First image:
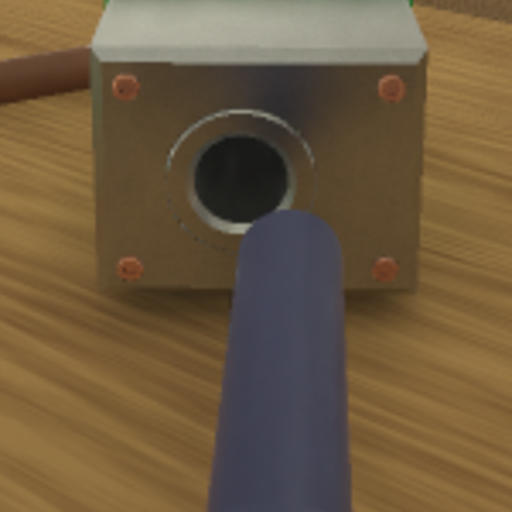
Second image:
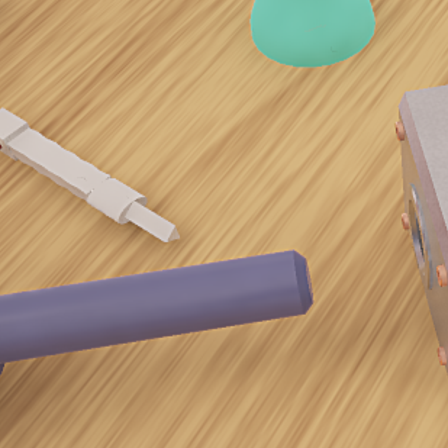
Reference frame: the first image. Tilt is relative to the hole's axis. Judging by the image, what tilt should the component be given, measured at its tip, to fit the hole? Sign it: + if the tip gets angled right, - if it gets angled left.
-3°
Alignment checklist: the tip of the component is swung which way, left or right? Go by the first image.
right
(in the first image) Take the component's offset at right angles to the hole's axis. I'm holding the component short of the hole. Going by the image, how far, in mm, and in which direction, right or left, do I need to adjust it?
6.9 mm, left
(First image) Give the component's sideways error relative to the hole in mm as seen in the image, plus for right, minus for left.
+6.9 mm
